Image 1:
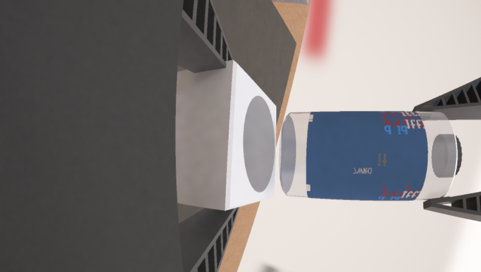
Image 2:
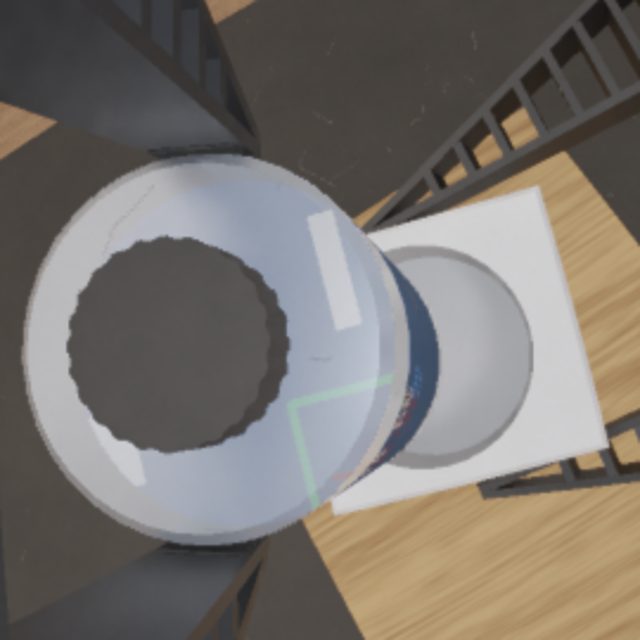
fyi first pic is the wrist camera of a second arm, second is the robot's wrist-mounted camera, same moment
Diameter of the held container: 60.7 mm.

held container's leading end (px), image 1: [288, 154]
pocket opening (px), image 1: [262, 144]
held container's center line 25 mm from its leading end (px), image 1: [323, 155]
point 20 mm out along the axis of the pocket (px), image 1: [292, 143]
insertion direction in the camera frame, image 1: [-0.91, 0.03, 0.41]
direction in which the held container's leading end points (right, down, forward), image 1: [-0.91, 0.00, 0.42]
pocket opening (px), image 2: [421, 357]
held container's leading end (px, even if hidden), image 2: [330, 363]
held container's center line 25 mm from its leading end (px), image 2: [311, 361]
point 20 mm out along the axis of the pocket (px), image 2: [414, 358]
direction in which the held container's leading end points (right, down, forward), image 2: [0.25, 0.05, 0.97]
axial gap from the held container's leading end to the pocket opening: 13 mm
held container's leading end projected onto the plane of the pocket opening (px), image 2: [339, 362]
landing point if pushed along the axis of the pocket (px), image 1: [271, 154]
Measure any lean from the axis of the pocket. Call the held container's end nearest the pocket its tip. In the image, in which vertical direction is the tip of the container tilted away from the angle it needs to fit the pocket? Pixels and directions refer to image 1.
Up
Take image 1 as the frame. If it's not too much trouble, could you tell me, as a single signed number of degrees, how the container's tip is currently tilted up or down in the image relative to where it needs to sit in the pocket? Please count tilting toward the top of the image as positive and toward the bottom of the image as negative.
+2.0°
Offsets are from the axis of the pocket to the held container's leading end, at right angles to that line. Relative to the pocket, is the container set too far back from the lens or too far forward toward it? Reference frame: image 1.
Too far back from the lens, 22 mm.
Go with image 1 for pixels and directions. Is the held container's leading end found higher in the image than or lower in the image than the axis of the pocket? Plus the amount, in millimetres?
7 mm lower
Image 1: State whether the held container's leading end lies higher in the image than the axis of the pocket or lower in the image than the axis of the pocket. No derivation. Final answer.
lower
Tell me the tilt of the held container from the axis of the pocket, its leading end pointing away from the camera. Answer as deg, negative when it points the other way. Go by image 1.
0.8
